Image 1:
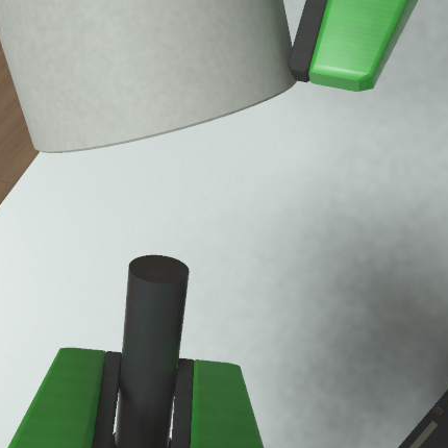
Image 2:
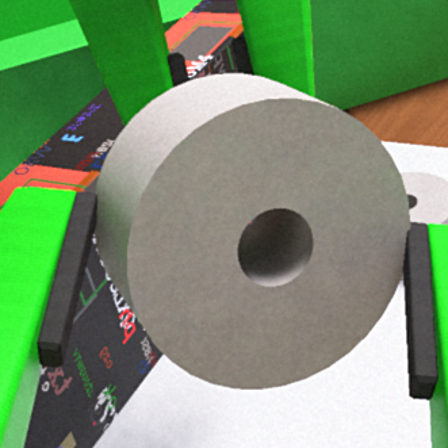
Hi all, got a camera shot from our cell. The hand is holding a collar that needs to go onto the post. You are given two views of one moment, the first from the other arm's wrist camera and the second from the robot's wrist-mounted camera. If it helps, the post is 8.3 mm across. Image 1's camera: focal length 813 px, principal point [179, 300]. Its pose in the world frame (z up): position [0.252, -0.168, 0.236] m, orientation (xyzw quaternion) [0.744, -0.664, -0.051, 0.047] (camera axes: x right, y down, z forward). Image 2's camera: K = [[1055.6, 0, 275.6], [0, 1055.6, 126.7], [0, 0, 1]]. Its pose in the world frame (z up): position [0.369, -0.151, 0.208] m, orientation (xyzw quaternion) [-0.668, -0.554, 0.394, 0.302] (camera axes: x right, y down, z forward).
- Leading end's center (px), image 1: [165, 112]
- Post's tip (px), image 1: [159, 268]
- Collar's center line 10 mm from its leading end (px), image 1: [143, 28]
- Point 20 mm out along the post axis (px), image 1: [173, 126]
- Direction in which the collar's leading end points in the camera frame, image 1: [0.25, 0.90, 0.35]
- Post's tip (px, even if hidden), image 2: [226, 178]
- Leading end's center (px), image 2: [225, 205]
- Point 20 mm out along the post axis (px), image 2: [219, 211]
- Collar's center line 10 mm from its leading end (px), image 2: [253, 228]
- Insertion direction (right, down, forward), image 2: [0.00, -0.16, 0.99]
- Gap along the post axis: 22.0 mm
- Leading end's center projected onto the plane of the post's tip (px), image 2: [232, 169]
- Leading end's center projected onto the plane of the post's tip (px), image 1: [150, 271]
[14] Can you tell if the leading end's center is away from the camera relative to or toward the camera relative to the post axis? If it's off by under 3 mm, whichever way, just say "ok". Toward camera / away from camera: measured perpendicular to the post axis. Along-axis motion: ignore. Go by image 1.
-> ok
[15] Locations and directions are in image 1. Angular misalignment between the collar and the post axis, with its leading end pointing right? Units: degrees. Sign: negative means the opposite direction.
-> 20
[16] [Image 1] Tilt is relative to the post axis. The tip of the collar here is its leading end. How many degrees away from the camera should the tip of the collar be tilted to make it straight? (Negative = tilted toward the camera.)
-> 8°
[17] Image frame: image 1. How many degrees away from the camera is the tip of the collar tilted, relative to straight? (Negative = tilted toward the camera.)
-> -8°
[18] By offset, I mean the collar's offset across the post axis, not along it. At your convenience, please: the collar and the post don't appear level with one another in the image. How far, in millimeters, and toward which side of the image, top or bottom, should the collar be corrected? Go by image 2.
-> Toward the bottom, 1.3 mm
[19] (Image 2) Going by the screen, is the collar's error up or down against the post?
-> The error is up on the screen.
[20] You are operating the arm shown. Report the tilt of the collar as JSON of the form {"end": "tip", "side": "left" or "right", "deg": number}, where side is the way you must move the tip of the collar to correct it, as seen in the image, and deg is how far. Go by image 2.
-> {"end": "tip", "side": "right", "deg": 21}
